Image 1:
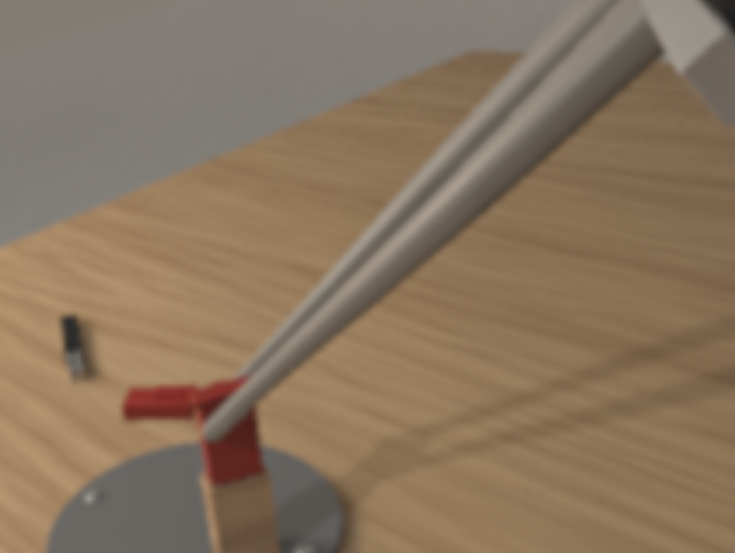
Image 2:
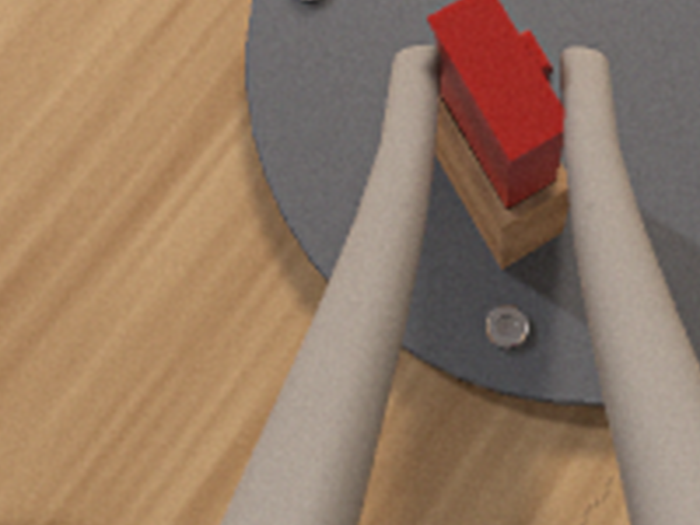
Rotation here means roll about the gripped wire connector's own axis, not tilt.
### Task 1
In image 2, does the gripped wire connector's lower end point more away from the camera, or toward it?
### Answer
away
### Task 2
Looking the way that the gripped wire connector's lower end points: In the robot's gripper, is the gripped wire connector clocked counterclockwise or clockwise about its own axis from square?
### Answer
counterclockwise
